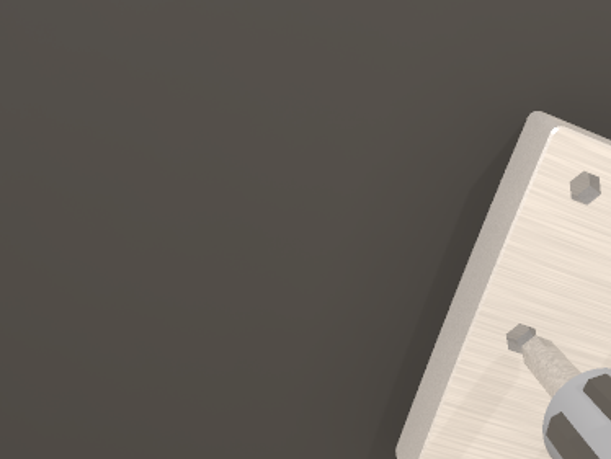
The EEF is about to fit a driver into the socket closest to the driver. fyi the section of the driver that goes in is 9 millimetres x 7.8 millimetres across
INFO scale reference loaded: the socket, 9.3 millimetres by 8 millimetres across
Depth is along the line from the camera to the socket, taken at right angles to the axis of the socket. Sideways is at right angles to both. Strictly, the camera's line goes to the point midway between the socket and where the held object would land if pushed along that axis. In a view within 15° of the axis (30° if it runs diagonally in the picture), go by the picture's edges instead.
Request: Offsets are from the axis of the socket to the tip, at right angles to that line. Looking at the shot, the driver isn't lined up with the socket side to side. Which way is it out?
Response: Right
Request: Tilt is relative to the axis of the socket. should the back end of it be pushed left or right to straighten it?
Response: left
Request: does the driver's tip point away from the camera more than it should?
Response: yes
